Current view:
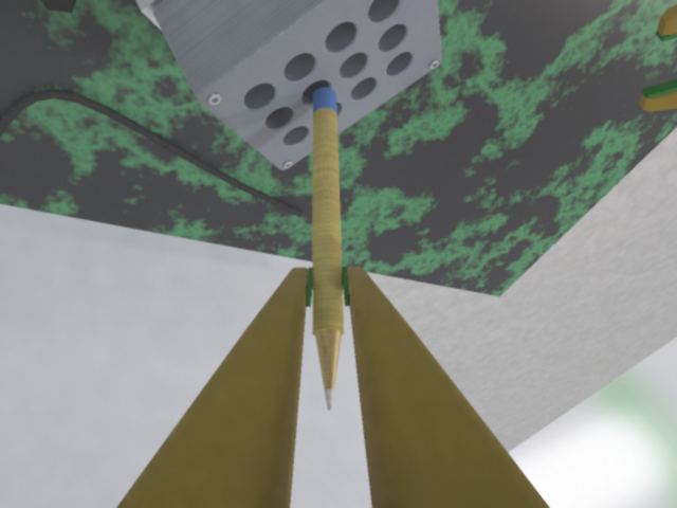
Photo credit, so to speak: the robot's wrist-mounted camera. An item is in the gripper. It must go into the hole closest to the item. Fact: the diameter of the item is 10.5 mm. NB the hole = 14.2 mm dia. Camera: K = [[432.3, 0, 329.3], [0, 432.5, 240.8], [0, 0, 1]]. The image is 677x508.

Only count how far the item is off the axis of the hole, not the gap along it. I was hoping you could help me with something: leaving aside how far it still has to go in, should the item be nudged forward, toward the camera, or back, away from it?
forward
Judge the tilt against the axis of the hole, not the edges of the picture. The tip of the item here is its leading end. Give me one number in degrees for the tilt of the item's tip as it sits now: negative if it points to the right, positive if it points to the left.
-22°
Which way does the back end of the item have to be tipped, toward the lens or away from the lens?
Away from the lens
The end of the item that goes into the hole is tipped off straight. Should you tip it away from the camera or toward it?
toward
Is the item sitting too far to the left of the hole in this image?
No
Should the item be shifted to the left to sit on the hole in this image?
Yes
